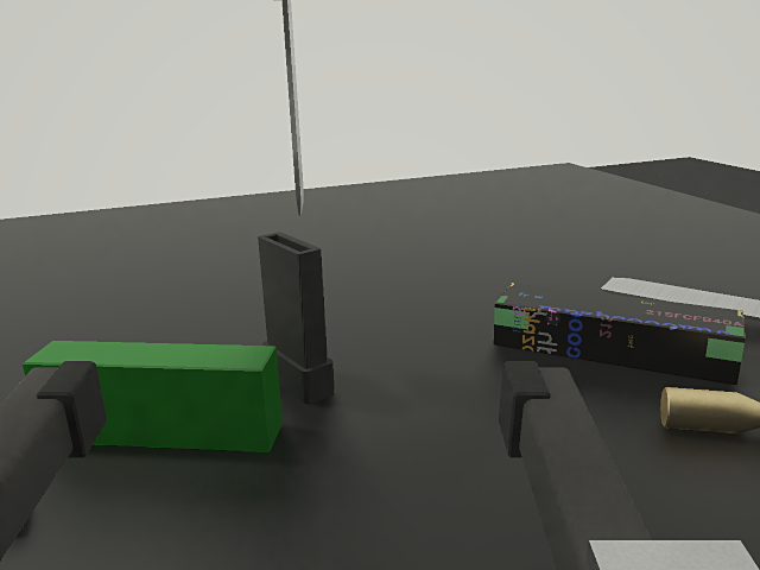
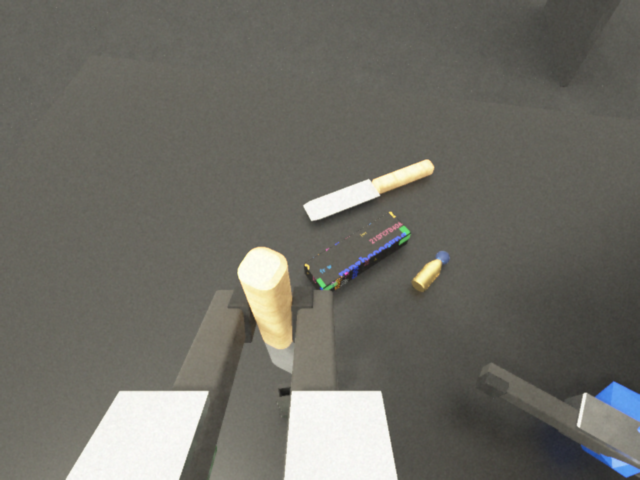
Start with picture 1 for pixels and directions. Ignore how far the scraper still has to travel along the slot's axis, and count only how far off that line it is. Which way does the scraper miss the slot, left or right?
right
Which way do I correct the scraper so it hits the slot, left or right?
left
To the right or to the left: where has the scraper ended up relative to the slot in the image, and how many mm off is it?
To the right, 5.7 mm
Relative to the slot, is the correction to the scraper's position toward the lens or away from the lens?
Toward the lens
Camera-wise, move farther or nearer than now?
Nearer
